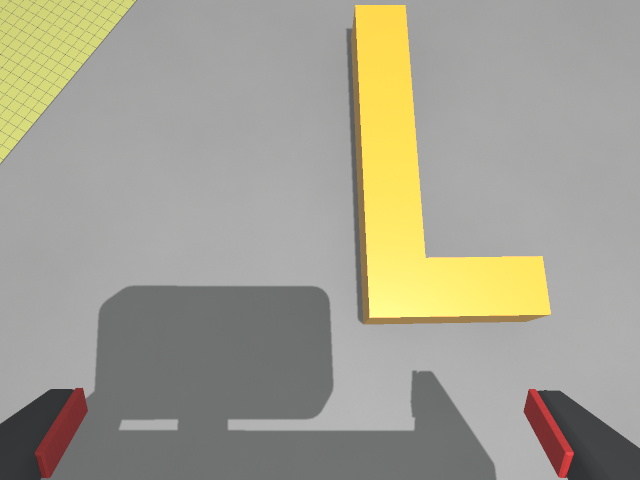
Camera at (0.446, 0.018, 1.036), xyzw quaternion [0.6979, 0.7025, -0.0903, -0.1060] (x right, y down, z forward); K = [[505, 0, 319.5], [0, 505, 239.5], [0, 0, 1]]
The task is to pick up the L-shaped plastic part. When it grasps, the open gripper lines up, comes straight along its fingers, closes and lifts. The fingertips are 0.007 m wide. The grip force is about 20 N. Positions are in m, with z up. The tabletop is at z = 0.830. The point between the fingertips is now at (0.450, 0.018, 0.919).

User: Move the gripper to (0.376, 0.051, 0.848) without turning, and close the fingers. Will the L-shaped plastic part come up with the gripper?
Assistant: Yes

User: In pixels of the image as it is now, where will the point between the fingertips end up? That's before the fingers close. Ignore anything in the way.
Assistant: (391, 199)

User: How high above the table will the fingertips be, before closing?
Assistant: 0.018 m

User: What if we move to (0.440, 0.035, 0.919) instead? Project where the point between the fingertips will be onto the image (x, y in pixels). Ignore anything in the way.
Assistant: (382, 355)

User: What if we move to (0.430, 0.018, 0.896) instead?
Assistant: (308, 321)
